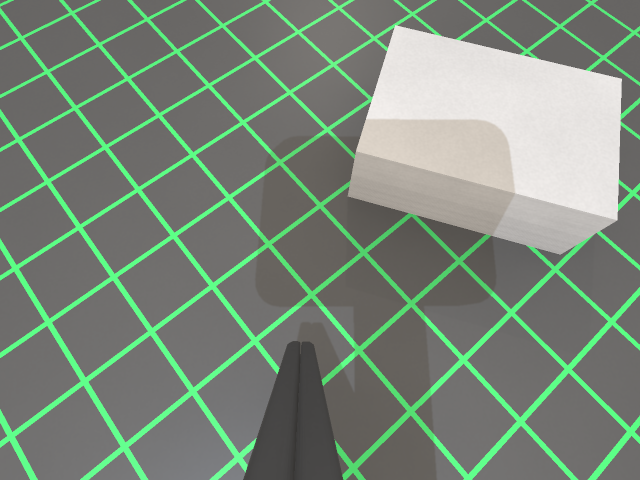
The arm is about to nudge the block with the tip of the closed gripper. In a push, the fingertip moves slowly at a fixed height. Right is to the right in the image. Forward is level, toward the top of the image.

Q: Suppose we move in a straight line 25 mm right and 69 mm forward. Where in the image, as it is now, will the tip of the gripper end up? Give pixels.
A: (397, 96)

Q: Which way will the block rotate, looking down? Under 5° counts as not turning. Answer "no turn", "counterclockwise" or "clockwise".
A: clockwise

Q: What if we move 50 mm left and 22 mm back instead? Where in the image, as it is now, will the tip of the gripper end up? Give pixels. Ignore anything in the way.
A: (31, 479)

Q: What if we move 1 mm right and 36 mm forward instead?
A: (307, 205)
